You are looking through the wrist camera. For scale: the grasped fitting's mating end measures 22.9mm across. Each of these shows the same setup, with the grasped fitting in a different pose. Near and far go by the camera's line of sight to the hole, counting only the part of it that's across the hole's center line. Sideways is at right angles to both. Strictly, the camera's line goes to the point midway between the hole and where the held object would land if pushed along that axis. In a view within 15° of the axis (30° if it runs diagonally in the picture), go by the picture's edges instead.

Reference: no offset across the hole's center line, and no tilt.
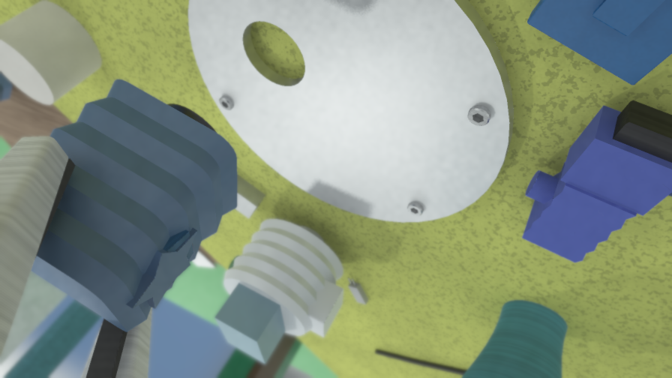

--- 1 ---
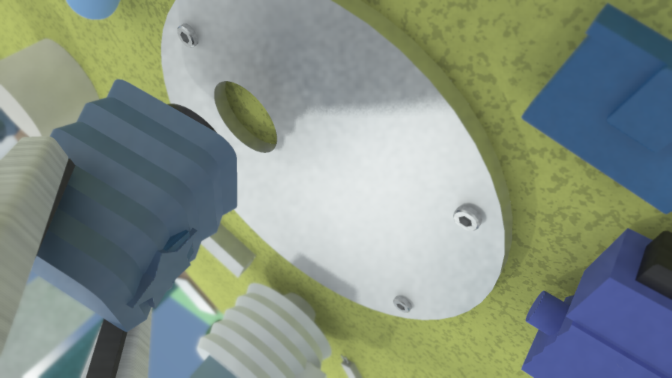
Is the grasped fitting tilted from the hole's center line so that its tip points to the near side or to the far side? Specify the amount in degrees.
3 degrees to the far side
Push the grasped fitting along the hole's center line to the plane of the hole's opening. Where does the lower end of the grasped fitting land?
[227, 111]
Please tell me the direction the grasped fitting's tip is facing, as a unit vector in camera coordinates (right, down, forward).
[0.47, -0.71, 0.53]

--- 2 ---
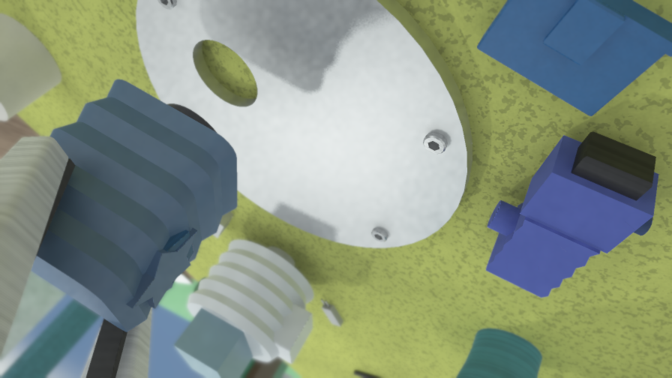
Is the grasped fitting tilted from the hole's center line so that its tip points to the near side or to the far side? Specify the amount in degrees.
1 degree to the near side
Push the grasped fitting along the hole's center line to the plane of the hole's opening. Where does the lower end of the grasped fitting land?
[244, 86]
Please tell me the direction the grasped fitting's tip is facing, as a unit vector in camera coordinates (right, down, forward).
[0.47, -0.71, 0.53]

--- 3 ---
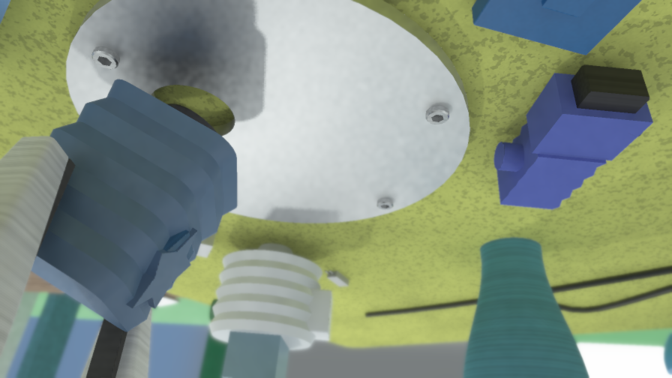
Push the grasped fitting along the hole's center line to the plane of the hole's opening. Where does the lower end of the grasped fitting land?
[199, 115]
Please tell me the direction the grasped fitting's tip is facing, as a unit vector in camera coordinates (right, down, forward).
[0.47, -0.71, 0.53]

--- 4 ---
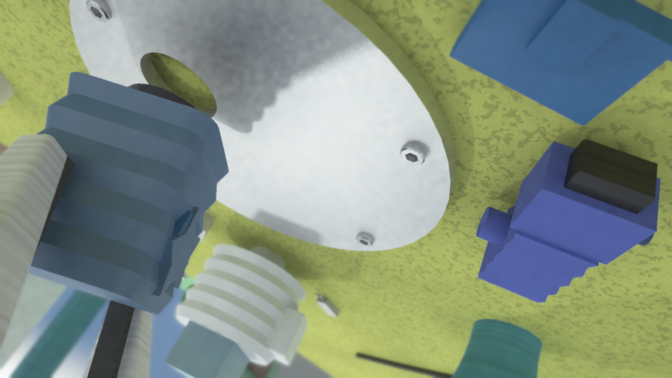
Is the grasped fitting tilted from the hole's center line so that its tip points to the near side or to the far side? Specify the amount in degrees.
1 degree to the near side
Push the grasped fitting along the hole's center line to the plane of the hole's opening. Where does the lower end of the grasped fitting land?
[184, 89]
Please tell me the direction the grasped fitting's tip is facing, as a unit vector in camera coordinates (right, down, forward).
[0.28, -0.87, 0.40]

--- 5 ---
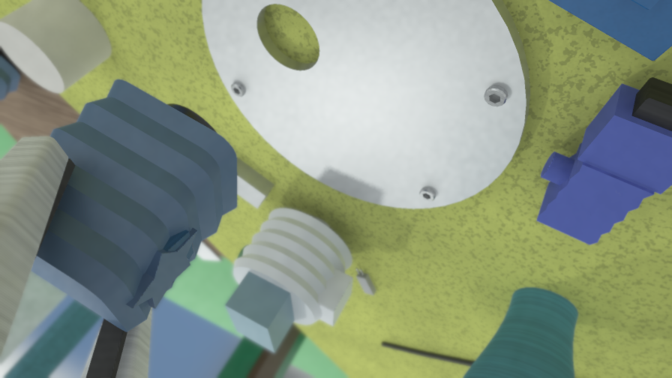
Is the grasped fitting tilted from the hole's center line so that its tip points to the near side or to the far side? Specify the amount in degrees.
0 degrees
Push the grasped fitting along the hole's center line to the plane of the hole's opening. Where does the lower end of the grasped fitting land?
[283, 45]
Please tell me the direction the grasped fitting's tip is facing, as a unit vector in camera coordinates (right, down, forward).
[0.47, -0.71, 0.53]

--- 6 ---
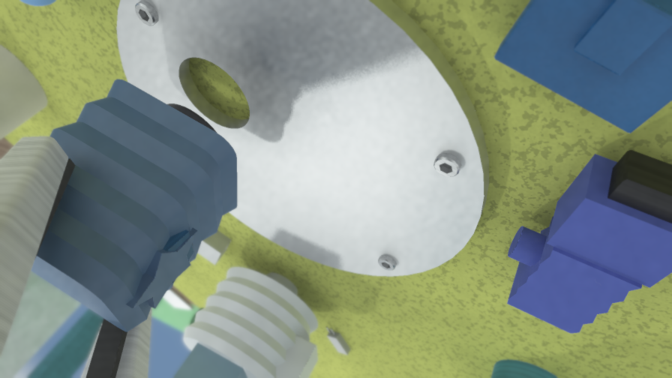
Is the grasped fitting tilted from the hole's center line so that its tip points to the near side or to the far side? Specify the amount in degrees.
2 degrees to the near side
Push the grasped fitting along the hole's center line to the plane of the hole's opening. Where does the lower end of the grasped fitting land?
[219, 110]
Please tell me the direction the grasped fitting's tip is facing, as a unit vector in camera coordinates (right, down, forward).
[0.47, -0.71, 0.53]

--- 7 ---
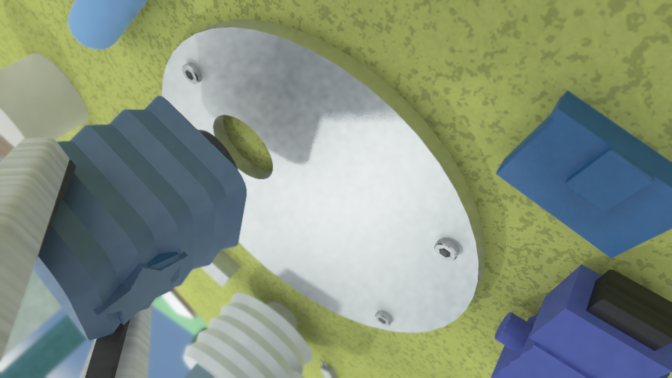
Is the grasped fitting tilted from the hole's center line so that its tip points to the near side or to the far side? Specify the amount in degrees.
0 degrees
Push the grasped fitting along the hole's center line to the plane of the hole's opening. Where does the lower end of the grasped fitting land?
[246, 140]
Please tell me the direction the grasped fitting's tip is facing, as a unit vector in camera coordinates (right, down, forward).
[0.66, -0.48, 0.58]
